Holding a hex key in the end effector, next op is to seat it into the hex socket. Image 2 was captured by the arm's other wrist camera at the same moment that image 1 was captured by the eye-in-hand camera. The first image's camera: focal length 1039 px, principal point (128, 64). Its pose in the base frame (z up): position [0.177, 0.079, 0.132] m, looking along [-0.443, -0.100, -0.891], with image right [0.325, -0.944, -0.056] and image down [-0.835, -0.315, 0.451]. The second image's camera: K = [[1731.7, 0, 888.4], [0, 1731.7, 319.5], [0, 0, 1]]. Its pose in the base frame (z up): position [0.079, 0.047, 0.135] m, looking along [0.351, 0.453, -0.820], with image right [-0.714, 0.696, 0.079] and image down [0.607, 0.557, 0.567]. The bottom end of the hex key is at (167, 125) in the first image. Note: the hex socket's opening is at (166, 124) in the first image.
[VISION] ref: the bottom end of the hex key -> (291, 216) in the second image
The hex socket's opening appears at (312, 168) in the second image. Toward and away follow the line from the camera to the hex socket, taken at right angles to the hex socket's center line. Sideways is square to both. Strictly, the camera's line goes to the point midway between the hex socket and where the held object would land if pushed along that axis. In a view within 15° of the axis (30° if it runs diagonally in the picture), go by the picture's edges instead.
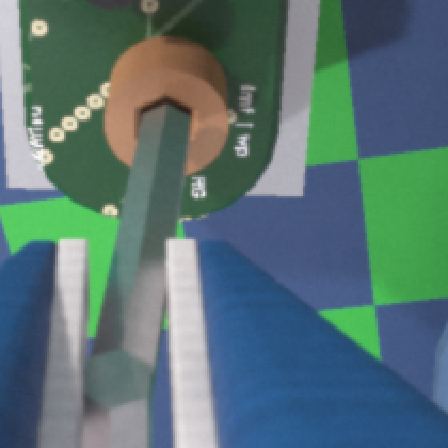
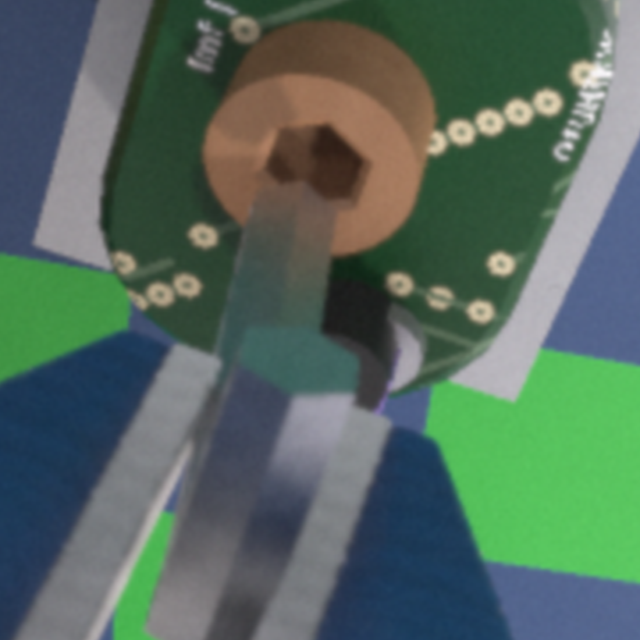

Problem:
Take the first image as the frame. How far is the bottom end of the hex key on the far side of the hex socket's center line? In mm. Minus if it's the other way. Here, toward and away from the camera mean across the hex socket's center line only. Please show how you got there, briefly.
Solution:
The first image: tip at (167, 125), hex socket at (166, 124)
The second image: tip at (291, 216), hex socket at (312, 168)
Let g be the gap along the axis, d the offset away from the first image's camera, and s the offset to the right in the first image
s ≈ 0.1 mm
In the first image it looks 0.0 mm out along the axis: 0.5 g + 0.86 d = 0.0
In the second image it looks 2.9 mm out along the axis: 0.53 g - 0.85 d = 2.9
Solving: g = 2.8 mm, d = -1.6 mm
Answer: -1.6

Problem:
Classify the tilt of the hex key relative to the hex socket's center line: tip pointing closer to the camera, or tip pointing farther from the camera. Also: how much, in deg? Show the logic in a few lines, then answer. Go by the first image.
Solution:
Tip at (167, 125)
30 mm back along its center line: (118, 393)
If it were straight, that would be at (156, 363)
The difference has a component of 35.1 px farther from the camera
At about 11.76 px/mm, that's 35.1 / 11.76 = 3.0 mm
Its back end leans asin(3.0 / 30) = 6° that way, so its tip points closer to the camera
Answer: Closer, 6°

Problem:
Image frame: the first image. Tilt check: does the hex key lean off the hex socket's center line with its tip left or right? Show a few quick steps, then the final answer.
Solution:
Tip at (167, 125)
30 mm back along its center line: (118, 393)
If it were straight, that would be at (156, 363)
The difference has a component of 37.1 px left
At about 15.58 px/mm, that's 37.1 / 15.58 = 2.4 mm
Its back end leans asin(2.4 / 30) = 5° that way, so its tip points right
Answer: Right

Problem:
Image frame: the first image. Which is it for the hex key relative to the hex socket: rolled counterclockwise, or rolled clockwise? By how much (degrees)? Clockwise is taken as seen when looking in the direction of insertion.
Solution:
0°

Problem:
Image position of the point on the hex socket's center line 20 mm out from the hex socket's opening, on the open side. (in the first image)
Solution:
(160, 258)

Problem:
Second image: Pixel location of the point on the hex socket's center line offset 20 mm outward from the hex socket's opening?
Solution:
(228, 382)

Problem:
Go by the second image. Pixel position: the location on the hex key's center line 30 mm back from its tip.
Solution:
(223, 562)

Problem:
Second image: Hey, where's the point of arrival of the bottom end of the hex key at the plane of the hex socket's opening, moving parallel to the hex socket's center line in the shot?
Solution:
(302, 190)

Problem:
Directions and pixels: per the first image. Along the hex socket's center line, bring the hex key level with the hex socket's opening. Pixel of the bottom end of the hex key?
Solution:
(167, 109)
